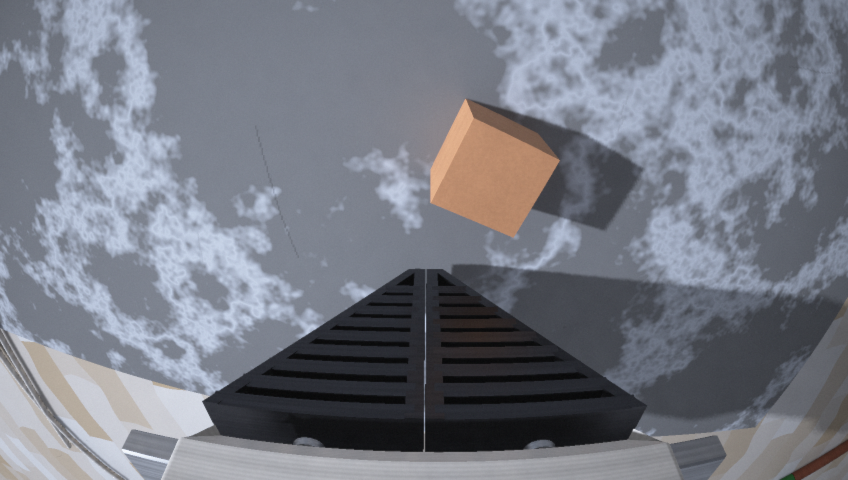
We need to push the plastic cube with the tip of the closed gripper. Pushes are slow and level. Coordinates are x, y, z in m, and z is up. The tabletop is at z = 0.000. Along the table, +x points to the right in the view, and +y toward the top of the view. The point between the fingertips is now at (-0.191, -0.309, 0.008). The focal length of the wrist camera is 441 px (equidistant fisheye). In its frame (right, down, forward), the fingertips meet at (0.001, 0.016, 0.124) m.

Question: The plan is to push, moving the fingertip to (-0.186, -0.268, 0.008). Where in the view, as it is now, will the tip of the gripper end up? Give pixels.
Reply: (446, 156)

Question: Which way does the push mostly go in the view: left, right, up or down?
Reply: up

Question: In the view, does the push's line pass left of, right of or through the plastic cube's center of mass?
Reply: Left of it

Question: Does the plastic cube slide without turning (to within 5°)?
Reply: No
